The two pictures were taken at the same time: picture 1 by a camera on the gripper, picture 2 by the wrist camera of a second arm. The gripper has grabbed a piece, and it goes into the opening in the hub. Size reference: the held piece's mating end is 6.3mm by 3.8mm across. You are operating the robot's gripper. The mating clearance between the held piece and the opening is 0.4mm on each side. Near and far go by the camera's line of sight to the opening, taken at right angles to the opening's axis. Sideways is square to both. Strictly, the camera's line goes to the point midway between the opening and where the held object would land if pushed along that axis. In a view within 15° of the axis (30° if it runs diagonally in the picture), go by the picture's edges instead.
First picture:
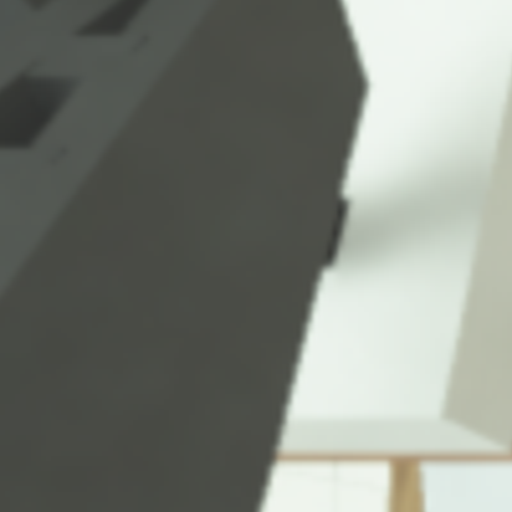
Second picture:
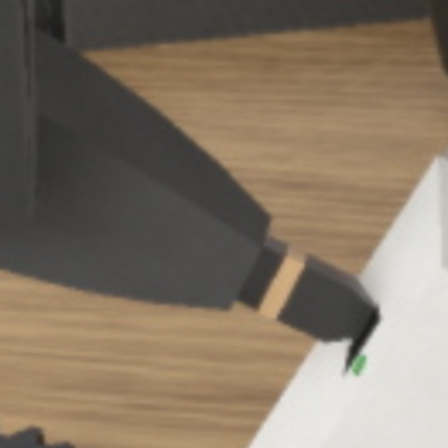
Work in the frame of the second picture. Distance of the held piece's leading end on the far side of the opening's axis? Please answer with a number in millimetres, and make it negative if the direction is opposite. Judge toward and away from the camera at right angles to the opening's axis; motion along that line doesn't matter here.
0

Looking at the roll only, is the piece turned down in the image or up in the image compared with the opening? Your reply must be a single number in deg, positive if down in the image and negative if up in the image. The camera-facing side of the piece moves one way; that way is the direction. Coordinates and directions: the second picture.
0.0

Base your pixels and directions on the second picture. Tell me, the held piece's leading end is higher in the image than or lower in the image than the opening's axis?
Higher

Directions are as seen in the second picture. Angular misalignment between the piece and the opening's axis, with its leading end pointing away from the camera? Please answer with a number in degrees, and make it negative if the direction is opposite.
-7.2

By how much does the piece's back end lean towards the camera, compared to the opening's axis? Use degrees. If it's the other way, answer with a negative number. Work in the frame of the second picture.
-7.2
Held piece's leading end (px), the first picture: (316, 250)
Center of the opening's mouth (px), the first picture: (313, 232)
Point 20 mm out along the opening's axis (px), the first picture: (175, 148)
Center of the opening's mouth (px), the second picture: (362, 337)
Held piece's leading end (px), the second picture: (367, 319)
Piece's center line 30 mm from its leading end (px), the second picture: (64, 173)
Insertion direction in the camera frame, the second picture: [0.85, 0.41, 0.34]
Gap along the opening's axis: 0 mm
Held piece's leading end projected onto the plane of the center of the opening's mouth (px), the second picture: (370, 321)
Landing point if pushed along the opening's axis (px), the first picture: (318, 251)
